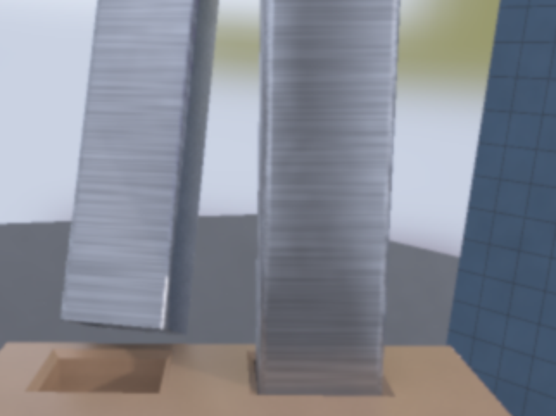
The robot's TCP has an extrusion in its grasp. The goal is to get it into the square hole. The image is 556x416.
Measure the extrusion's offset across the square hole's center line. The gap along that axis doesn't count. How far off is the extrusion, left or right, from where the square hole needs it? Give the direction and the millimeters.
4.1 mm right

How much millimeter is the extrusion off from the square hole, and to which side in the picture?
4.1 mm to the right

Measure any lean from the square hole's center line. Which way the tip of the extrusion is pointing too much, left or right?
It points too much to the left.

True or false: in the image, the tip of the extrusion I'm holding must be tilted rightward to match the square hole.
True

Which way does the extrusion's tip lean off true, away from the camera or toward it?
Toward

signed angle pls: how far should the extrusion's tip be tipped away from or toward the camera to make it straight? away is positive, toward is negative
+18°

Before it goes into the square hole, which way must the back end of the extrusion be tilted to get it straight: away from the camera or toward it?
The back end must be tilted 18° toward the camera.

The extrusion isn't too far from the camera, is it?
Yes, it is.
